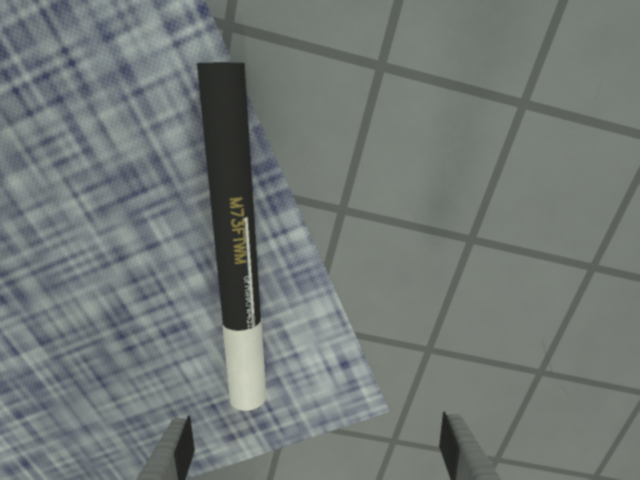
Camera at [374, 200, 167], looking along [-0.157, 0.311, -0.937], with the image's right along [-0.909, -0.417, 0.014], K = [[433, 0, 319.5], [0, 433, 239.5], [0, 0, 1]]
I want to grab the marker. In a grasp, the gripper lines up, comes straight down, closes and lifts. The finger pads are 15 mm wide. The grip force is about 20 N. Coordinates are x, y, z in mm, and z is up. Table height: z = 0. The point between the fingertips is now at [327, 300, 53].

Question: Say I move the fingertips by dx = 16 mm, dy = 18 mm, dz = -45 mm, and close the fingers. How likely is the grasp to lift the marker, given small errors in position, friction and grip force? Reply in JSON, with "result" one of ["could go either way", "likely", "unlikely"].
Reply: {"result": "could go either way"}

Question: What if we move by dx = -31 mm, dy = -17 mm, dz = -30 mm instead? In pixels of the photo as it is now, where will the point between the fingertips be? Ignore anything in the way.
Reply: [404, 367]
